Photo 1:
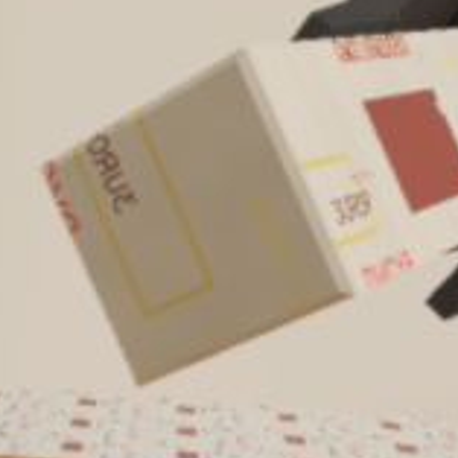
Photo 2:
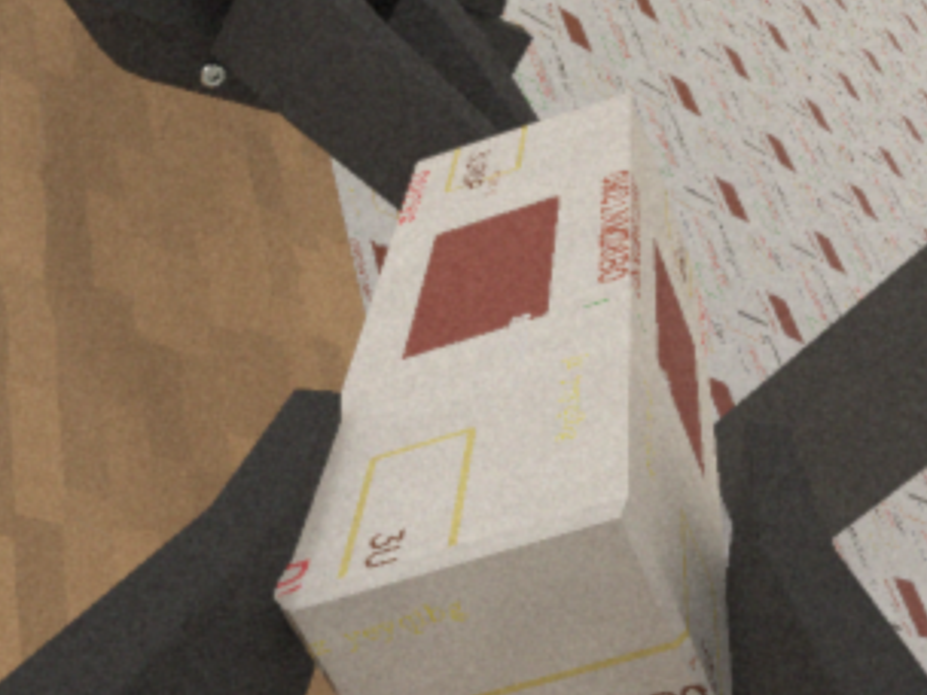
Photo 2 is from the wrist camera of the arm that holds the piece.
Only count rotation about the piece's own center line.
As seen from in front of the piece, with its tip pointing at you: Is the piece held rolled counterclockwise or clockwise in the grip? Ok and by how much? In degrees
Clockwise, 24°
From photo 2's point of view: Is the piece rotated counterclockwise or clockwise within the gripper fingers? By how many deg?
Counterclockwise, 24°
